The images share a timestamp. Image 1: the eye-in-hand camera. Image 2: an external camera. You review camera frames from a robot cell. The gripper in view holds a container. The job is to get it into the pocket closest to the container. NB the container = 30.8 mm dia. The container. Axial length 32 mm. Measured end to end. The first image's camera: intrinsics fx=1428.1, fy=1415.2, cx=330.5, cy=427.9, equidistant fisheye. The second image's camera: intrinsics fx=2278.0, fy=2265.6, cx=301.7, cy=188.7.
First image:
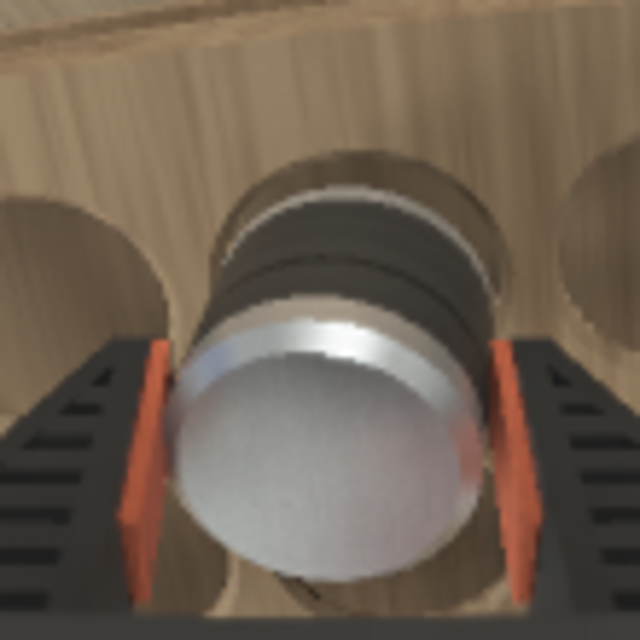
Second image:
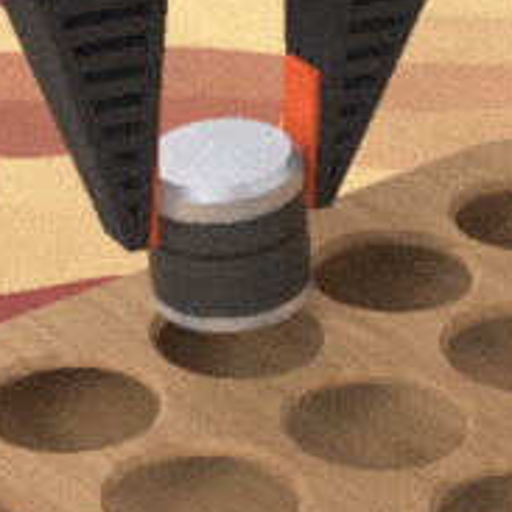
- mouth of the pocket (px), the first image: (360, 287)
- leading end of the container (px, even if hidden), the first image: (357, 302)
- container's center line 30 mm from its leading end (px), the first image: (319, 462)
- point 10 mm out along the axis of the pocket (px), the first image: (358, 332)
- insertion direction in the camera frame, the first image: [0.04, -0.58, 0.81]
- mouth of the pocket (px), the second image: (240, 331)
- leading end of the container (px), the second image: (233, 296)
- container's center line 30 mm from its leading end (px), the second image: (219, 159)
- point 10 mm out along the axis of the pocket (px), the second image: (240, 285)
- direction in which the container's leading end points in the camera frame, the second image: [0.07, 0.87, 0.49]
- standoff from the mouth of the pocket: 6.9 mm
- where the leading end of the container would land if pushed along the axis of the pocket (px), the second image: (234, 327)
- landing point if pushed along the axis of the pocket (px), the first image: (358, 272)
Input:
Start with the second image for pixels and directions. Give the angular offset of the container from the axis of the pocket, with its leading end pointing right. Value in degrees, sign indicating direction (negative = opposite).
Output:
5
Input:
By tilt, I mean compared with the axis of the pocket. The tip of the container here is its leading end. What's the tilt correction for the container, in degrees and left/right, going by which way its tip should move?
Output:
5° left
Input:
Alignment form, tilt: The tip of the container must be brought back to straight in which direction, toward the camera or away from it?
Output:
The tip must be brought back 3° toward the camera.
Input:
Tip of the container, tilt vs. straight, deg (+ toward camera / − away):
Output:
-3°
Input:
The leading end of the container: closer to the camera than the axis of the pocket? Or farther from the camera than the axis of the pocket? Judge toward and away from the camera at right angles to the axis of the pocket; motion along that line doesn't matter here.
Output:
farther
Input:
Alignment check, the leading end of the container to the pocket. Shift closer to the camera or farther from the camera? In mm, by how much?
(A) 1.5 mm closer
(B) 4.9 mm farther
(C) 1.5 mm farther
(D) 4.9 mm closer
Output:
A
